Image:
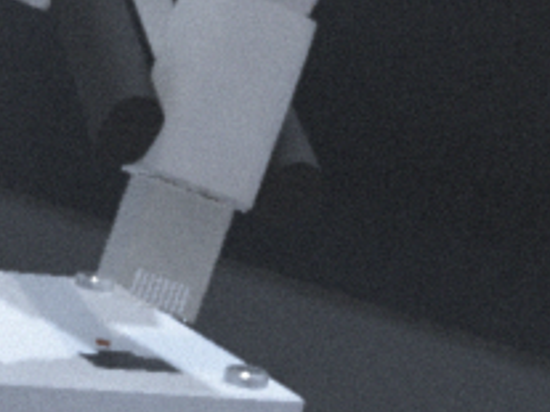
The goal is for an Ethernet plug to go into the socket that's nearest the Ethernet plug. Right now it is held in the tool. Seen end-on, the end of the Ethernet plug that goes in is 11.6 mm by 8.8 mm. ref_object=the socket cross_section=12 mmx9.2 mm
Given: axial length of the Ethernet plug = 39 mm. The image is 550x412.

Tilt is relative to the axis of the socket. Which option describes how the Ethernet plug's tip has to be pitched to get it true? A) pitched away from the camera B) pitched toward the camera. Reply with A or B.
A
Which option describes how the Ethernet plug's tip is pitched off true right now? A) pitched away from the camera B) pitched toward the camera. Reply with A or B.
B
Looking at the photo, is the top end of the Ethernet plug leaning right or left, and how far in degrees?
Right, 9°
